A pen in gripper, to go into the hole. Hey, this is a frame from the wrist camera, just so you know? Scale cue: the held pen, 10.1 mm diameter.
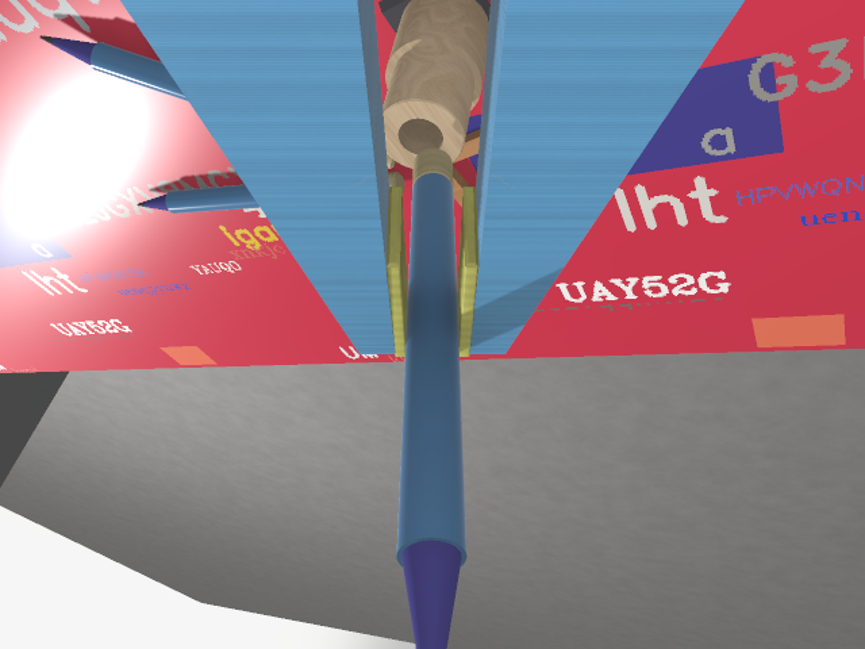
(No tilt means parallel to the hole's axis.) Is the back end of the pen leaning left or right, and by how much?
Right, 6°
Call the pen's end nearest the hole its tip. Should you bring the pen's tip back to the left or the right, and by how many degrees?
The right, 6°
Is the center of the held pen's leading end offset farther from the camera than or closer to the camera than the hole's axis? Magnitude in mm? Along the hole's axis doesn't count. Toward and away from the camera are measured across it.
4.0 mm farther
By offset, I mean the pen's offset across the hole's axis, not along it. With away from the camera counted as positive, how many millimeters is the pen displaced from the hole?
4.0 mm
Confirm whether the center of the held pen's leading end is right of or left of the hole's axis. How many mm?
4.6 mm right
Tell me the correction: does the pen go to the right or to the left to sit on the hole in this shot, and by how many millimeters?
To the left, 4.6 millimeters
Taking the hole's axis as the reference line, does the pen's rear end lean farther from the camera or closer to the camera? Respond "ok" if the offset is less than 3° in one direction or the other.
Closer
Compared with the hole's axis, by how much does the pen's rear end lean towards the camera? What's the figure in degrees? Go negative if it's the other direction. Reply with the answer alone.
13
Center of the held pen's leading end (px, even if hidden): (433, 163)
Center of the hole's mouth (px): (420, 137)
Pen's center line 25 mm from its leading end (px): (432, 217)
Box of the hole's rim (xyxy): [398, 118, 443, 155]
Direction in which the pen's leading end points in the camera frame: [0.00, -0.66, 0.75]
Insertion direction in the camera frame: [0.14, -0.79, 0.59]
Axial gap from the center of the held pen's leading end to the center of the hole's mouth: 4.2 mm
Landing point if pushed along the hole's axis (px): (435, 153)
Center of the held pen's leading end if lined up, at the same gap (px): (418, 148)
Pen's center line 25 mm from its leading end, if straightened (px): (418, 233)
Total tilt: 14°
